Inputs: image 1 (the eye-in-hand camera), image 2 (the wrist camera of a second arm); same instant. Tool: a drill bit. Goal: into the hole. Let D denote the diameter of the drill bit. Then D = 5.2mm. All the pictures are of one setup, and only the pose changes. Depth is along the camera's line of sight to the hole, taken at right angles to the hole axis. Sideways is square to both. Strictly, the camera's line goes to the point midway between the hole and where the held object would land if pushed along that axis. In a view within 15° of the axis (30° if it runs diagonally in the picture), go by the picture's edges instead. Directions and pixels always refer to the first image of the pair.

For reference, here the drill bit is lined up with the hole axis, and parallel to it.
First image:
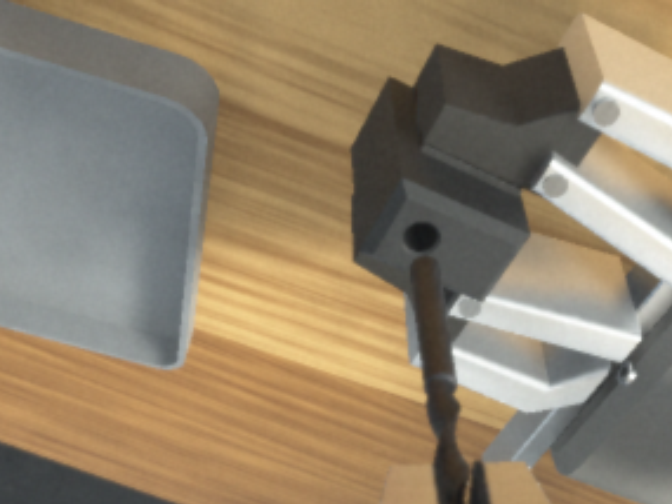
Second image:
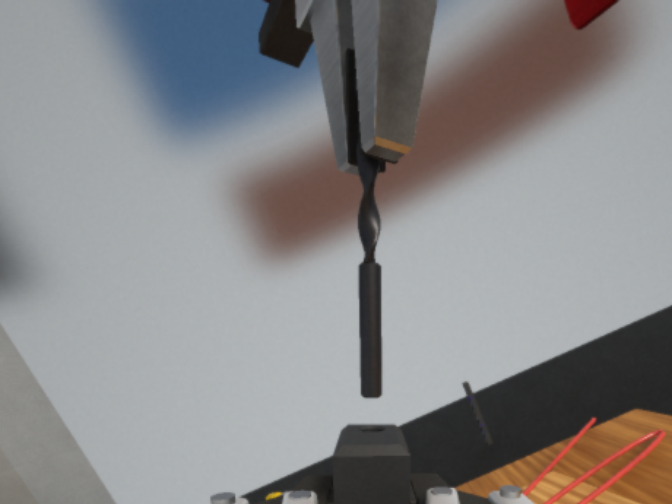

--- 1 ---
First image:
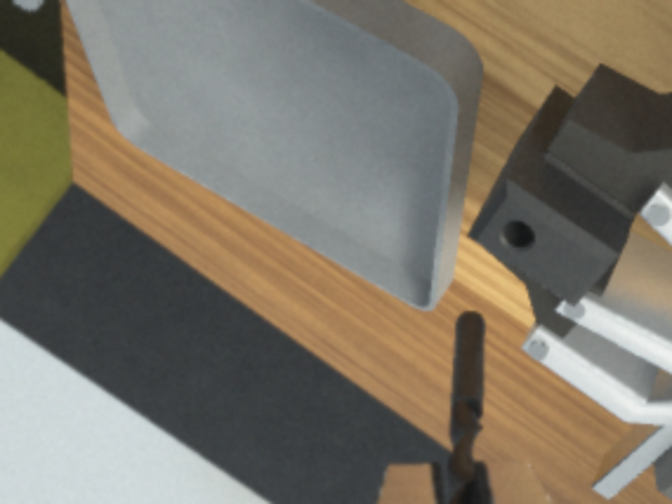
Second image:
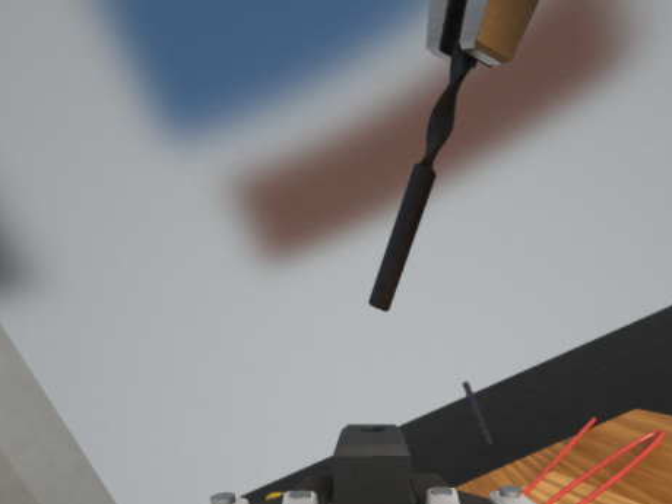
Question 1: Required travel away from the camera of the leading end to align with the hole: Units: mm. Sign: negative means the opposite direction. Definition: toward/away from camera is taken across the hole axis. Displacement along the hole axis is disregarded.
2.0

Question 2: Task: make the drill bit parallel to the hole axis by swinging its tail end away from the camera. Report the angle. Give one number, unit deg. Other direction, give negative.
19

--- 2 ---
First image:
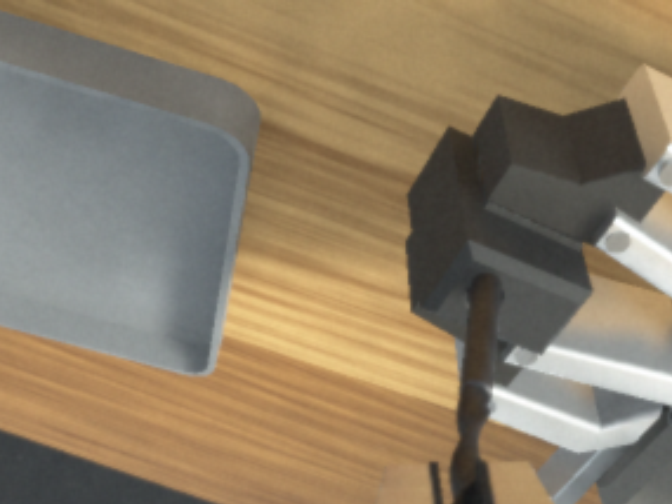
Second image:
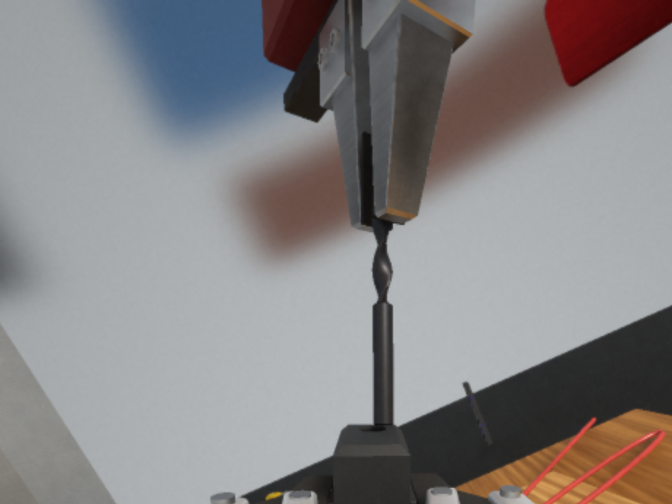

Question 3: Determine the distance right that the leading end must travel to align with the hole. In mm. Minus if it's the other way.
-0.9

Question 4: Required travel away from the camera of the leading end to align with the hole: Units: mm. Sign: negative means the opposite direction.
3.3

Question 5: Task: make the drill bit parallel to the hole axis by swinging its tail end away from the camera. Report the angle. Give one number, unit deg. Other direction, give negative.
8

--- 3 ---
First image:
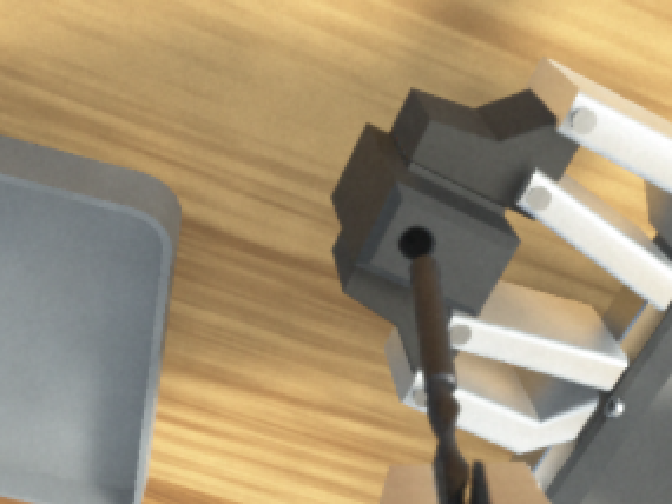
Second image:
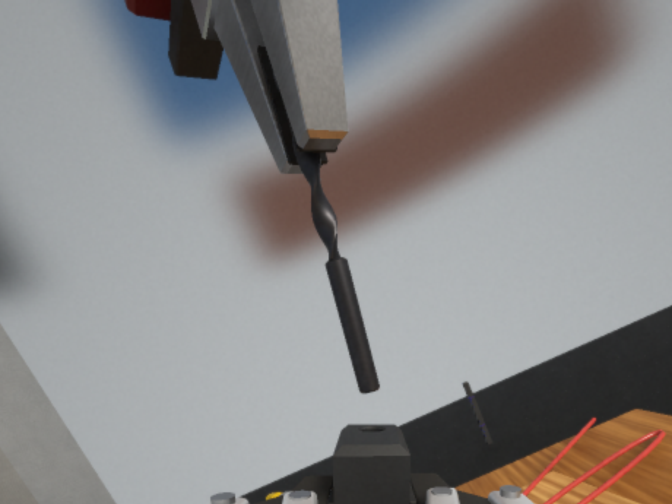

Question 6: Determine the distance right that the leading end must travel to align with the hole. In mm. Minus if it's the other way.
0.3

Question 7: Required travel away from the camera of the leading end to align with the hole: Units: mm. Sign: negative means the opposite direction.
0.0

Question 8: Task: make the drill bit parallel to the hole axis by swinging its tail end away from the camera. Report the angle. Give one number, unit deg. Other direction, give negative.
-10
